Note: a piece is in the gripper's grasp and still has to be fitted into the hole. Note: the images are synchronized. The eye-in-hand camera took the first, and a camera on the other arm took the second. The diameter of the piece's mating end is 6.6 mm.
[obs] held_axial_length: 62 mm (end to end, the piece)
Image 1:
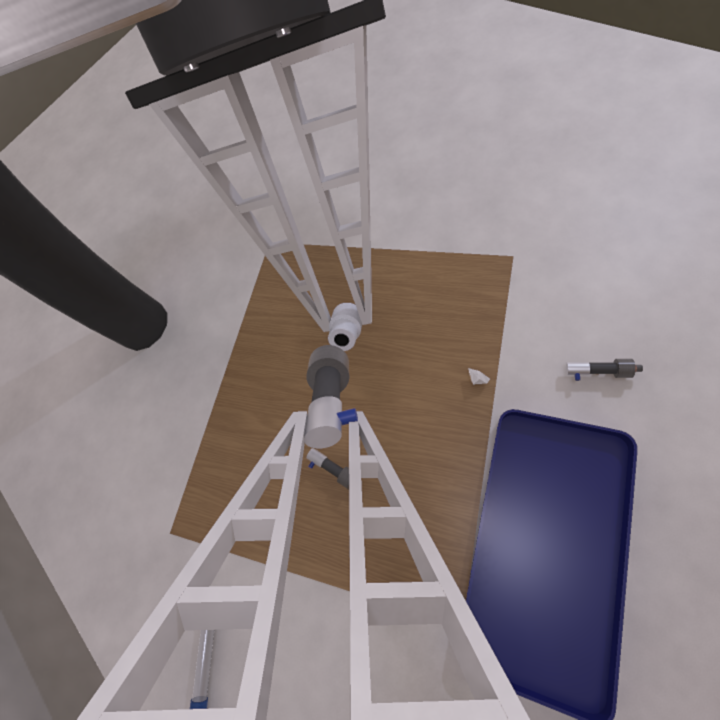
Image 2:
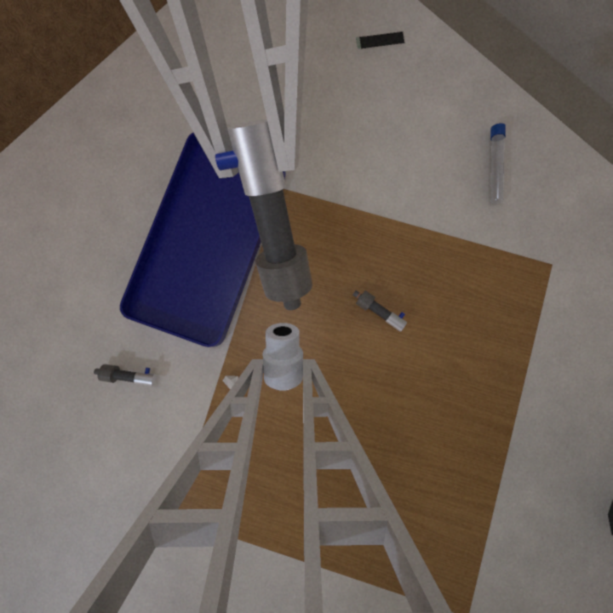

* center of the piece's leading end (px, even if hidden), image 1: [329, 355]
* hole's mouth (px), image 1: [341, 340]
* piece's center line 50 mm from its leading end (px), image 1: [324, 416]
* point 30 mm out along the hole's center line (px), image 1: [330, 378]
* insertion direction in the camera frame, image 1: [0.11, -0.58, 0.81]
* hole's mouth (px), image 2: [282, 331]
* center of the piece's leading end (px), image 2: [292, 305]
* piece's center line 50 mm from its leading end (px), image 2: [260, 168]
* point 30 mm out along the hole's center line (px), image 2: [280, 258]
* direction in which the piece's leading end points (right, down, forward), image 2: [0.17, 0.80, 0.57]
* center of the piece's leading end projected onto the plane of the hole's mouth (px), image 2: [292, 330]
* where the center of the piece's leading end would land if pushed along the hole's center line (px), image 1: [333, 342]
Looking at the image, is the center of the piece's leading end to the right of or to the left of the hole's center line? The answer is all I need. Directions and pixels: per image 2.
right
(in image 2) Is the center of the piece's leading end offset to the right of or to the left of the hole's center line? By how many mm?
right, 4.1 mm
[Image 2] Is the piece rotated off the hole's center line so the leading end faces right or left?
right
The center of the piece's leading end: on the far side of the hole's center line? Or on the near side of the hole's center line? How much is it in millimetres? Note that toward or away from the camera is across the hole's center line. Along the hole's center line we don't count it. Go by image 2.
far side, 0.2 mm
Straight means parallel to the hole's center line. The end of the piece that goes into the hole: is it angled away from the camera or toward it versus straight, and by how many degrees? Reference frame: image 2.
Away from the camera, 7°
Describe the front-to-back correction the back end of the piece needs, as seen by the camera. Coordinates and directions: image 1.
Leaning away from the camera
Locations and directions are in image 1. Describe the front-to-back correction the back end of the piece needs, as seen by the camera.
Leaning away from the camera
